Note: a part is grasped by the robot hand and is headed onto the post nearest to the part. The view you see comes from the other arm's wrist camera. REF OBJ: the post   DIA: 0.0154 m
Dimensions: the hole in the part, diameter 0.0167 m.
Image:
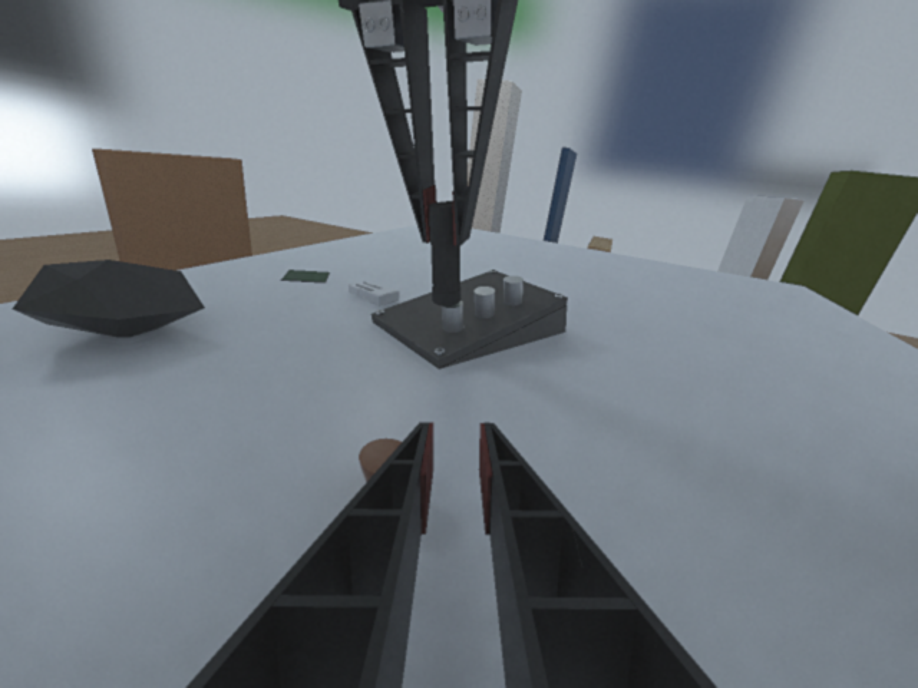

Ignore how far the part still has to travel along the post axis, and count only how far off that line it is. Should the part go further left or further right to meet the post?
right

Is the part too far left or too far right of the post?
left

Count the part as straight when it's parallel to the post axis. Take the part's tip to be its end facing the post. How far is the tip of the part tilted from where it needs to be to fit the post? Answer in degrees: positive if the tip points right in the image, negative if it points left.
-2.1°
